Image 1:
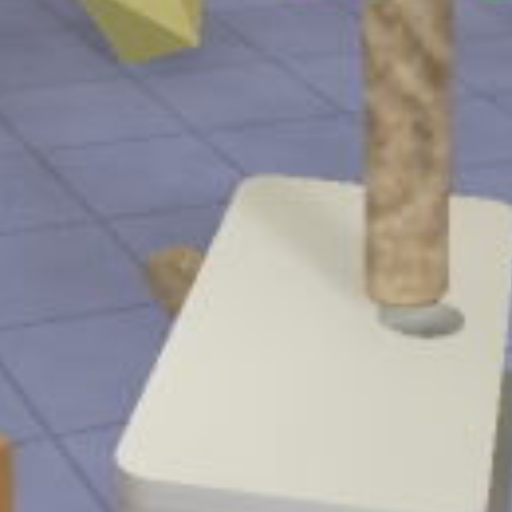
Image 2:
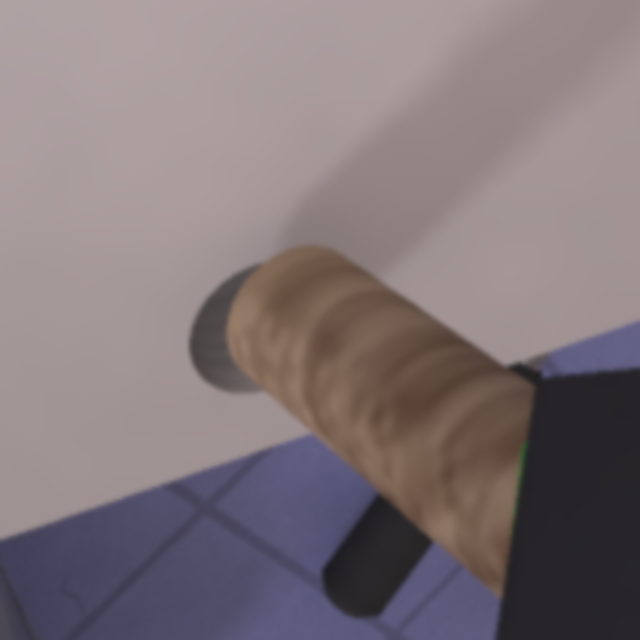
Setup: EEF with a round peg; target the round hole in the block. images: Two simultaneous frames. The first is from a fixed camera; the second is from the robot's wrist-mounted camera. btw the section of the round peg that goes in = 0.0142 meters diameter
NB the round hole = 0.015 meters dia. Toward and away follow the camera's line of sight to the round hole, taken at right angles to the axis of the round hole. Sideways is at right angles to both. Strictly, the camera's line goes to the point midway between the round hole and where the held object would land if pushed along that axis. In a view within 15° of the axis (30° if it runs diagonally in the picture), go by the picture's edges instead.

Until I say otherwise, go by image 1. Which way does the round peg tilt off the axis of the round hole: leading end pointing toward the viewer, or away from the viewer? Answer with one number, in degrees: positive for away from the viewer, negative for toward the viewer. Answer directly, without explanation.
-7.5

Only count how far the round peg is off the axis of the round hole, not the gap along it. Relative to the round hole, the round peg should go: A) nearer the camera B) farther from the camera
A

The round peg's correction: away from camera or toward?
Toward the camera.

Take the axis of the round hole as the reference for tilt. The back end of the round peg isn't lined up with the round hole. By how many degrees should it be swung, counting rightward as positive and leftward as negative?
+5.5°
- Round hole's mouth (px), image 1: (421, 317)
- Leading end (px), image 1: (406, 298)
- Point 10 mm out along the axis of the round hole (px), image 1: (427, 263)
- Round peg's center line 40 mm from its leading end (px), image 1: (407, 58)
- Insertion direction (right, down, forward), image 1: [-0.05, 0.83, 0.56]
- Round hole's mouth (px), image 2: (265, 327)
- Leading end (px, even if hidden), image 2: (289, 309)
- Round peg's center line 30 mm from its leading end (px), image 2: (458, 440)
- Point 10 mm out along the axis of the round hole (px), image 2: (301, 380)
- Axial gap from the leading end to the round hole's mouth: 2.4 mm
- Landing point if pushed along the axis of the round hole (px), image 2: (281, 297)
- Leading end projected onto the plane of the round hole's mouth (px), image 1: (404, 310)
